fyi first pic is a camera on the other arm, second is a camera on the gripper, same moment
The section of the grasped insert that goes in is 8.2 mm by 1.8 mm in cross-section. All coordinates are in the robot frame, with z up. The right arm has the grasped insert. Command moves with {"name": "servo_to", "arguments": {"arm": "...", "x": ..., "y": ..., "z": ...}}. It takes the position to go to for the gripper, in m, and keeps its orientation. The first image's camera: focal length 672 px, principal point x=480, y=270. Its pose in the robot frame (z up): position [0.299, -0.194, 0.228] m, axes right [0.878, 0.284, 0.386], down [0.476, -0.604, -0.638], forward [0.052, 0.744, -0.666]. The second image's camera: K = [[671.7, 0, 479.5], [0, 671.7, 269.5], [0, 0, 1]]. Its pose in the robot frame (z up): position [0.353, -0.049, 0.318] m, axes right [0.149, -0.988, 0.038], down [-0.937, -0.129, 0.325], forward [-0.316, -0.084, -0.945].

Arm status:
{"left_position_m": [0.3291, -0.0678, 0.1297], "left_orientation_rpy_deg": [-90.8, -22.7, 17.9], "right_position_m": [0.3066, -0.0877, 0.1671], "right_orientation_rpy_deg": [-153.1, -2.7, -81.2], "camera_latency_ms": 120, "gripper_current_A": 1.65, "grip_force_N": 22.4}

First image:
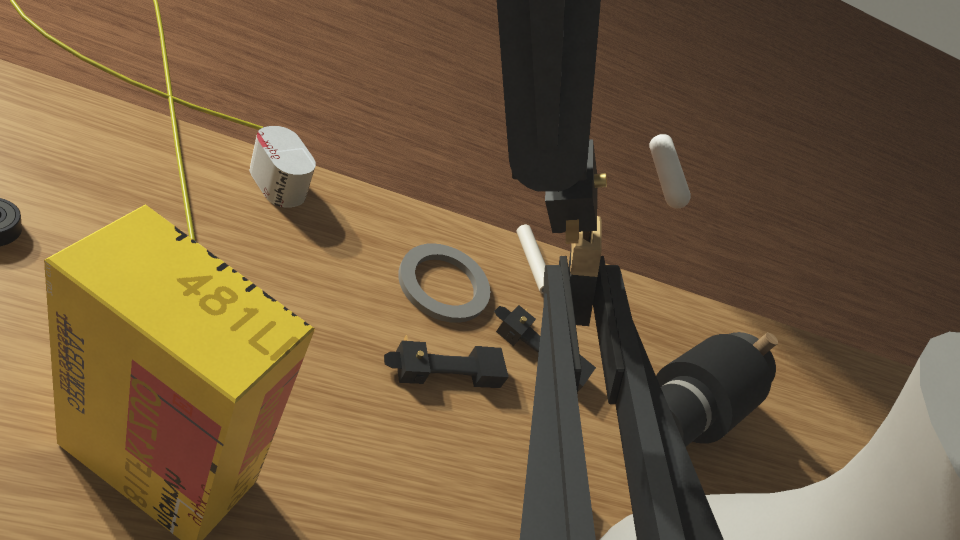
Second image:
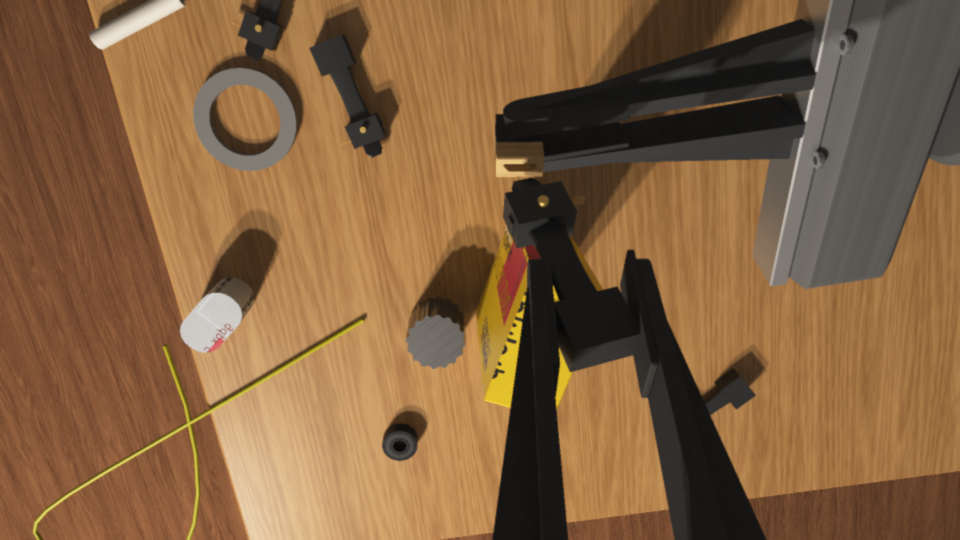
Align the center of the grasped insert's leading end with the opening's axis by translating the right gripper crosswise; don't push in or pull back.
{"name": "servo_to", "arguments": {"arm": "right", "x": 0.3086, "y": -0.0867, "z": 0.1680}}
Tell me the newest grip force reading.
22.4 N
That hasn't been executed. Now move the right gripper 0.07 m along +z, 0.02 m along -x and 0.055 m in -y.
{"name": "servo_to", "arguments": {"arm": "right", "x": 0.2866, "y": -0.1427, "z": 0.2371}}
